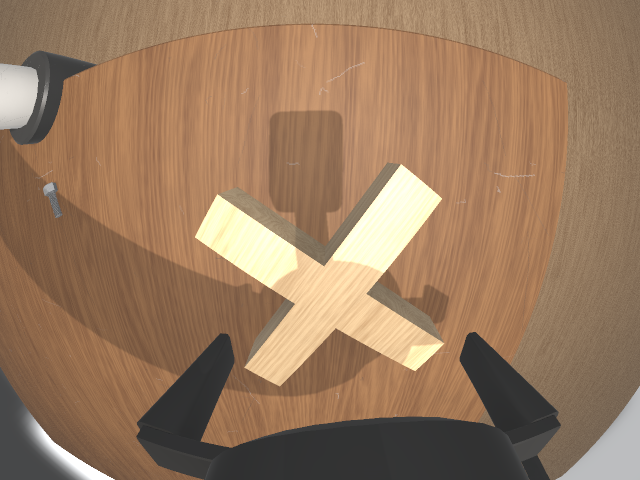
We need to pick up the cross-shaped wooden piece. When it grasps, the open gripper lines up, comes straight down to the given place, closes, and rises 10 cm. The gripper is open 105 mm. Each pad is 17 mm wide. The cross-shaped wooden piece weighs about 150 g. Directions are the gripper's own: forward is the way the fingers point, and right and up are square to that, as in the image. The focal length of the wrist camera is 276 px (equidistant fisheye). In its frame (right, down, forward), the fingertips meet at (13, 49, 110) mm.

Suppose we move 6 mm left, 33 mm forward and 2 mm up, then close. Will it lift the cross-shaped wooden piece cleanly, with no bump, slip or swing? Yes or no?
No

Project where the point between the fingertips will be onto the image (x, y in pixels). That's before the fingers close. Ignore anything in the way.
(336, 310)

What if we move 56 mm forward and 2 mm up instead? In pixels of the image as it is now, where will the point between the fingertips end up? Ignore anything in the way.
(345, 290)

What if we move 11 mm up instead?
(352, 334)

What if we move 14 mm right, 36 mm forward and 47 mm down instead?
(365, 372)

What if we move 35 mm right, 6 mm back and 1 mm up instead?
(433, 356)

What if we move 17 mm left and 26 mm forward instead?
(313, 321)

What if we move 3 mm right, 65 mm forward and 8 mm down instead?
(348, 297)

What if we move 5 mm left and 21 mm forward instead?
(339, 326)
